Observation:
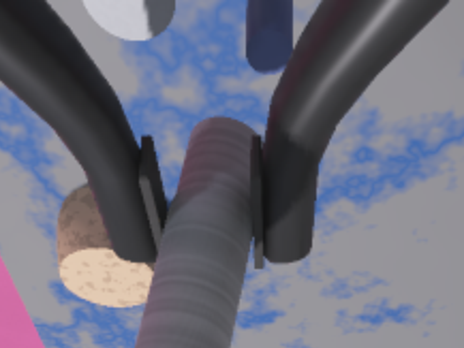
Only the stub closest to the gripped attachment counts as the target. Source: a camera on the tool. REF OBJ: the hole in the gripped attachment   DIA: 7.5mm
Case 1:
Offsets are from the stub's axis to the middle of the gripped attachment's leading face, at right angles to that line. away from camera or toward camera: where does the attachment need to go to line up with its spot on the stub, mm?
toward camera, 2 mm
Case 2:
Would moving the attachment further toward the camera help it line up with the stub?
Yes
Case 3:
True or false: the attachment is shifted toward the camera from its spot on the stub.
False
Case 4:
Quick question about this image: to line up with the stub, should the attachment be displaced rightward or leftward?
It should be displaced rightward.
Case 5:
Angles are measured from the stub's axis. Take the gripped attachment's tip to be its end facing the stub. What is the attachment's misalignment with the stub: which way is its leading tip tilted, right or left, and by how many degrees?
Right, 9 degrees
